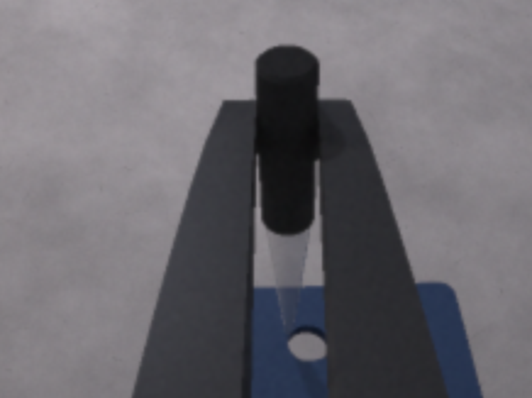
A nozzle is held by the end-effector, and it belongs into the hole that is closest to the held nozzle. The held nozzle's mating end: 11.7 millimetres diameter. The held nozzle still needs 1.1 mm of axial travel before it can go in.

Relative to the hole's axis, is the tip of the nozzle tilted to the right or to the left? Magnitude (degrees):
right, 6.1 degrees

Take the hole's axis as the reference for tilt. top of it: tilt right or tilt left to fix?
right

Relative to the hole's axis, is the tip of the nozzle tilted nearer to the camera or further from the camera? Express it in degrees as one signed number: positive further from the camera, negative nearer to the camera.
-1.2

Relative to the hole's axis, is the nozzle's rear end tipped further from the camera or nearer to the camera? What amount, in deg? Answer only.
further, 1.2 degrees
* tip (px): [289, 331]
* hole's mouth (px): [308, 343]
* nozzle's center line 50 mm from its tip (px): [287, 218]
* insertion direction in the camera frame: [-0.12, 0.75, 0.65]
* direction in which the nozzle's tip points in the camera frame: [-0.02, 0.78, 0.63]
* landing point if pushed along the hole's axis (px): [288, 332]
